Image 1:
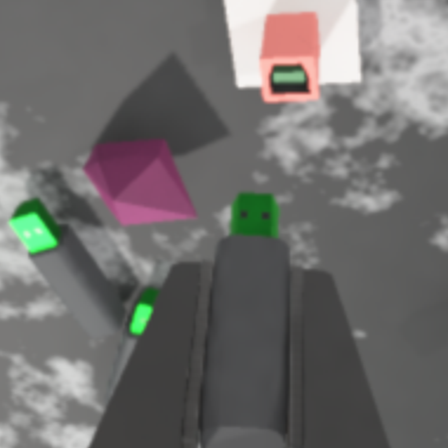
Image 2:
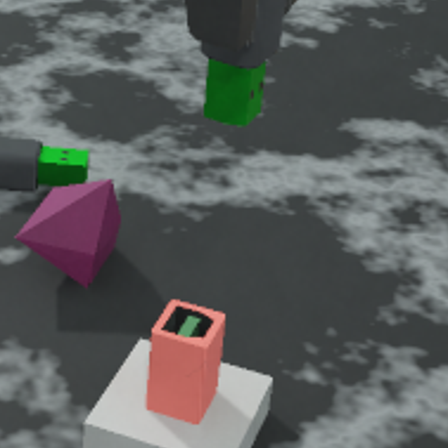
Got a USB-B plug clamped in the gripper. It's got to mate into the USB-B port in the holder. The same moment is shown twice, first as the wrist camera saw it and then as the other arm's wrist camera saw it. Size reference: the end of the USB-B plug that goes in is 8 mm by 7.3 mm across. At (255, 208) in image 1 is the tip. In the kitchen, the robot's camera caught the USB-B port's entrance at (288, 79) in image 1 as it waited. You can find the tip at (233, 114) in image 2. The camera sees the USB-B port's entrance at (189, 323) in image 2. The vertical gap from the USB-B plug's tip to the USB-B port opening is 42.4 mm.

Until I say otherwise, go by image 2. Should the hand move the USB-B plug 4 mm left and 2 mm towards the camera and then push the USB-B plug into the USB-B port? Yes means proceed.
No. Tilt the USB-B plug's back end 2.7 deg away from the camera, pivoting on its tip. Turn it 8.8 deg counterclockwise, as seen from its back end. Then make that move, and slide it straight in.
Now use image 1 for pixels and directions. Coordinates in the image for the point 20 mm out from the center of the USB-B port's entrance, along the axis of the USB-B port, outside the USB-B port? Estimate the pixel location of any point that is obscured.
(283, 139)
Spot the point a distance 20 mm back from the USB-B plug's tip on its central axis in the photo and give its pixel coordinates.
(250, 297)
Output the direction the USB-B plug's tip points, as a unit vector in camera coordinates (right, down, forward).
[0.05, -0.54, 0.84]
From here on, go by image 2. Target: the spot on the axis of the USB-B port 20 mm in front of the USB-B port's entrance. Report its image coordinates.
(198, 230)
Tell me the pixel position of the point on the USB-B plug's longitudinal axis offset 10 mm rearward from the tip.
(238, 61)
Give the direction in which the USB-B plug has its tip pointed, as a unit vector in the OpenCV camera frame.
[-0.03, 0.86, 0.51]
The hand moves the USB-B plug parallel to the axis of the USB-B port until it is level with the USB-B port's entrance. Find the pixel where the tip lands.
(210, 318)
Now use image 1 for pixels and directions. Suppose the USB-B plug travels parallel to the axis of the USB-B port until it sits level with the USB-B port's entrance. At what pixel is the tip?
(272, 67)
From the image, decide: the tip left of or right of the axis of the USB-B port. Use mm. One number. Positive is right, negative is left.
-4
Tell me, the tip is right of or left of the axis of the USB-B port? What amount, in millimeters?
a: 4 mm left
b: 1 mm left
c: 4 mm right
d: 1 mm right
a
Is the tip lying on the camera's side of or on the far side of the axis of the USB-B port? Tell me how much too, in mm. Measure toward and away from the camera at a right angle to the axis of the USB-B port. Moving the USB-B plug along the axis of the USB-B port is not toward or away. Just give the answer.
3 mm to the camera's side
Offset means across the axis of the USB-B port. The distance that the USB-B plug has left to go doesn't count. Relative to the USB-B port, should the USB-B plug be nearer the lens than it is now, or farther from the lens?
Farther
